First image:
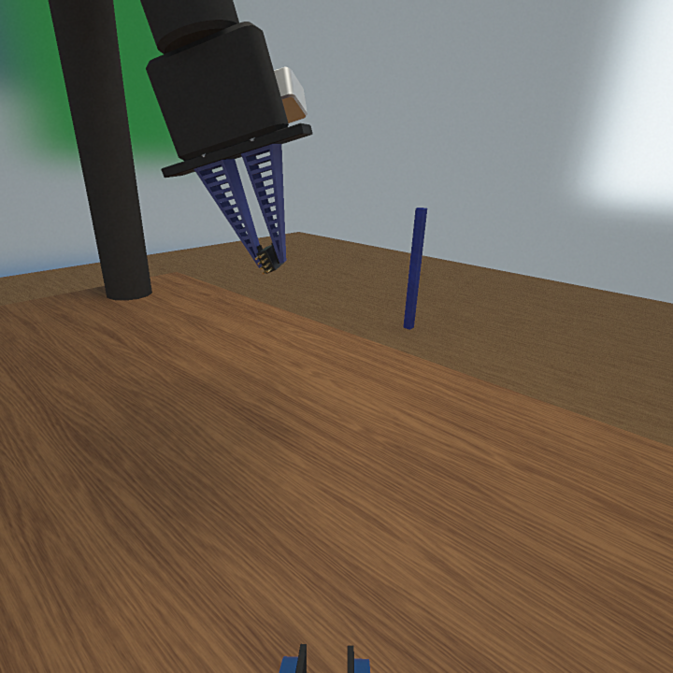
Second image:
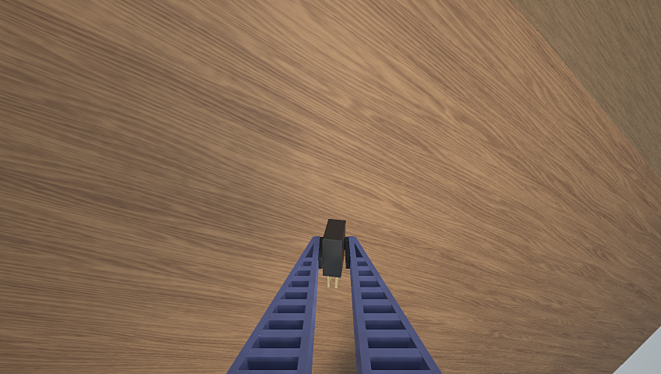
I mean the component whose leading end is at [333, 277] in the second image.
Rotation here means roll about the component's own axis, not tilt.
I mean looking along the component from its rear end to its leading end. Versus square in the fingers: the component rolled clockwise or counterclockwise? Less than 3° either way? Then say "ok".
clockwise

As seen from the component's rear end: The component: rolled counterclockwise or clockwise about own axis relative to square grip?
clockwise

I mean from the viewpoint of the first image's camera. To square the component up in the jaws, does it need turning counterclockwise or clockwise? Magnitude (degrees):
clockwise, 8°
